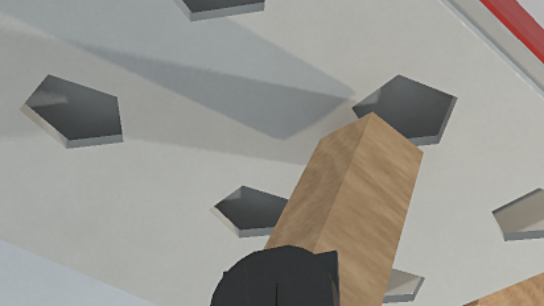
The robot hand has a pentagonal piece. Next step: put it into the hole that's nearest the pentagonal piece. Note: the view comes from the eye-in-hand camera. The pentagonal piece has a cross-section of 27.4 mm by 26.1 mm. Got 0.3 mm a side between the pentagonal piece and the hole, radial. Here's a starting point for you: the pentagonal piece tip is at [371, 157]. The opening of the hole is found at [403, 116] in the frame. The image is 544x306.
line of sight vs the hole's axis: 45°
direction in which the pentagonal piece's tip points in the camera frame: [0.28, -0.58, 0.76]
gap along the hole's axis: 7 mm
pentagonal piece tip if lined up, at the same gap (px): [404, 135]
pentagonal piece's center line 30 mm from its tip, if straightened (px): [374, 252]
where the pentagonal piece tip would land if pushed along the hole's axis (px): [370, 139]
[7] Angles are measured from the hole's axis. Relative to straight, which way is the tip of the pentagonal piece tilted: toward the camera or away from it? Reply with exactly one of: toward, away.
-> away
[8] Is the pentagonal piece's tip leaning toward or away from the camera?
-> It's leaning away from the camera.
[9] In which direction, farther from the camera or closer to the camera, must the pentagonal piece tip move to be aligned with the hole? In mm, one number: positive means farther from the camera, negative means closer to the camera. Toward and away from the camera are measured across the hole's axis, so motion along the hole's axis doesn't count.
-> -8
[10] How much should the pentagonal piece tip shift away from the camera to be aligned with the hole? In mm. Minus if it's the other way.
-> -8
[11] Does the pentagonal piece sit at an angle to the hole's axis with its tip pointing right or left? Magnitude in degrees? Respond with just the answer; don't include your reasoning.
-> right, 12°
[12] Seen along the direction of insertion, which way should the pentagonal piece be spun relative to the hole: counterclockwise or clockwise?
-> It should be spun counterclockwise.
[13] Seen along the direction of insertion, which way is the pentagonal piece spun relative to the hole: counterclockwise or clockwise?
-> It's spun clockwise.
